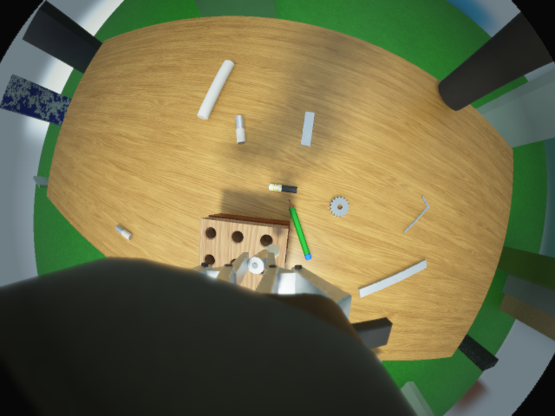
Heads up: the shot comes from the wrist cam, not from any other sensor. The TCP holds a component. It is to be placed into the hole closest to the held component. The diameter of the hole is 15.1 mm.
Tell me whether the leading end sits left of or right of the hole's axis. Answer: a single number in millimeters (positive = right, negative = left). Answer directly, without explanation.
11

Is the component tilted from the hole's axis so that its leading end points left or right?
right

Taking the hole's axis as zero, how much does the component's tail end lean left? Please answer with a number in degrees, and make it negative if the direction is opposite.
11

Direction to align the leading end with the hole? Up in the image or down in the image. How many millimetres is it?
up, 4 mm

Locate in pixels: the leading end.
(273, 250)

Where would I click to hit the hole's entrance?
(266, 240)

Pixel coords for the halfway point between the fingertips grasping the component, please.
(258, 259)

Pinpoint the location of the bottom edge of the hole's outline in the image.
(266, 246)

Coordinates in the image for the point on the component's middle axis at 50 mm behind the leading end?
(255, 265)

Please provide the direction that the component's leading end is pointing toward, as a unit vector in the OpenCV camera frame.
[0.26, -0.03, 0.96]

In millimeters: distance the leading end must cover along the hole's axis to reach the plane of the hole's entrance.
Unclear from nearly end-on: probably 25 to 49 mm. A side view would settle it.

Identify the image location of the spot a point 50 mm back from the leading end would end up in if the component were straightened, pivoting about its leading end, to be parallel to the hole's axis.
(267, 266)
